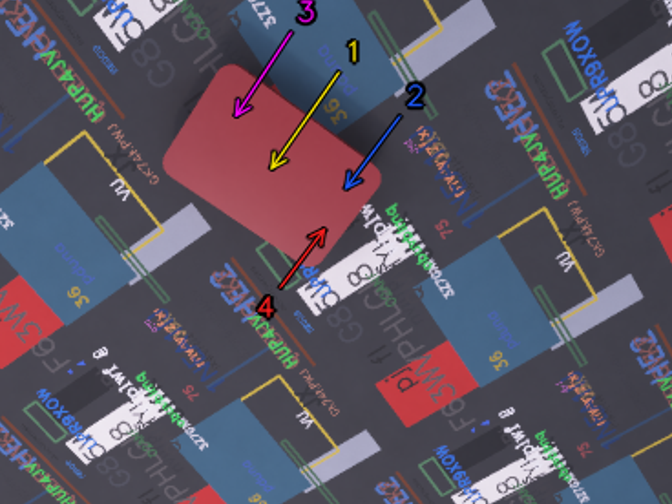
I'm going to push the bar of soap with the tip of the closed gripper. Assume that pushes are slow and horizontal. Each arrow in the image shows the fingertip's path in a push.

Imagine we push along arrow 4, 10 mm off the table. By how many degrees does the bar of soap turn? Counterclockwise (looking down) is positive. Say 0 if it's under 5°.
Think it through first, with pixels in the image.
The push goes from (280, 287) to (323, 229).
In the image, it goes mostly up.
The center of mass is at (272, 166).
The push's line passes right of the center of mass.
Pushing up, right of the center of mass, turns it counterclockwise.
Answer: 18
